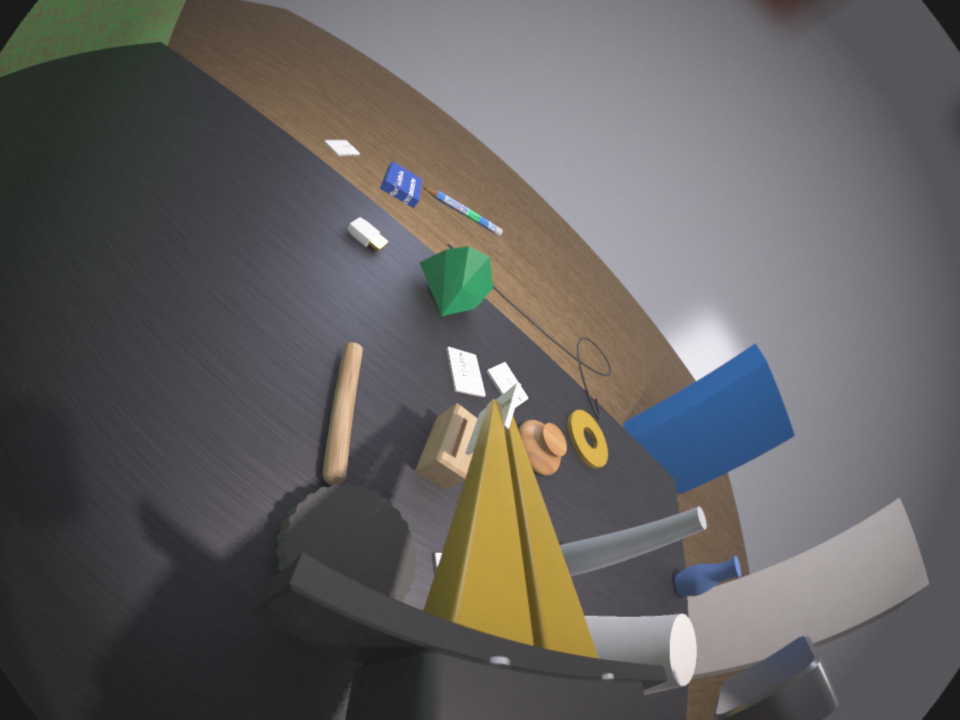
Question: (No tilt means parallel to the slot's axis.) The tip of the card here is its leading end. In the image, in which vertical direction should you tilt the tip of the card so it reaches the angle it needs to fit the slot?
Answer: Up

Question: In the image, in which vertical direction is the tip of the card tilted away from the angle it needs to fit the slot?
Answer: Down

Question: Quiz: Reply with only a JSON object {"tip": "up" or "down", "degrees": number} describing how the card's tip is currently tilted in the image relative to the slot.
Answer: {"tip": "down", "degrees": 4}

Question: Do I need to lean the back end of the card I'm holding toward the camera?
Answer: No.

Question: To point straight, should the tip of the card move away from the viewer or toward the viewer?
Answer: toward

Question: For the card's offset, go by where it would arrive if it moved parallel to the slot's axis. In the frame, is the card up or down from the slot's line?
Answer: It's down from the line in the frame.

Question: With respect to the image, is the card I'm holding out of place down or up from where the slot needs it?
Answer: down
